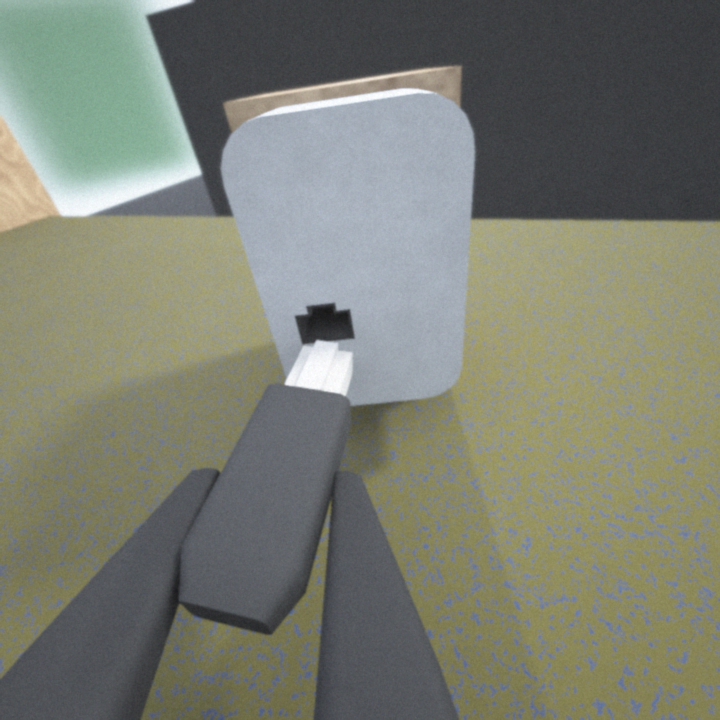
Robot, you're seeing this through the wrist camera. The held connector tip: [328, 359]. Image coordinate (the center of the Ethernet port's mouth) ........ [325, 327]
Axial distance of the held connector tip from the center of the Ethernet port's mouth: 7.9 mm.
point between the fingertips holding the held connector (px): [277, 475]
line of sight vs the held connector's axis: 44°
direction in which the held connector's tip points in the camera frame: [0.19, -0.65, 0.73]
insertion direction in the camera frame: [-0.02, -0.61, 0.79]
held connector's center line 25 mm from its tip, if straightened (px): [321, 442]
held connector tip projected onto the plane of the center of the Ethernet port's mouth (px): [330, 340]
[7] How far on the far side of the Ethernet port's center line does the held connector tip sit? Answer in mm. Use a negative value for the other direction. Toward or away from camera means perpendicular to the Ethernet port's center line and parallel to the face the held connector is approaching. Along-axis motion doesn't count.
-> 3.7
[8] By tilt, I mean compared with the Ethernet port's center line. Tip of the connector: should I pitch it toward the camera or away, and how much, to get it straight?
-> Away, 6°
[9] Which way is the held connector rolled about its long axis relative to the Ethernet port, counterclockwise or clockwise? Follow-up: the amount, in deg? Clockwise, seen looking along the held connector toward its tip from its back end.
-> 8° clockwise
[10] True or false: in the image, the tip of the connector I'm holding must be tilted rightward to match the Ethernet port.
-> False
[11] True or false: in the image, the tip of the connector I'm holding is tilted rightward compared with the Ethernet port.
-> True
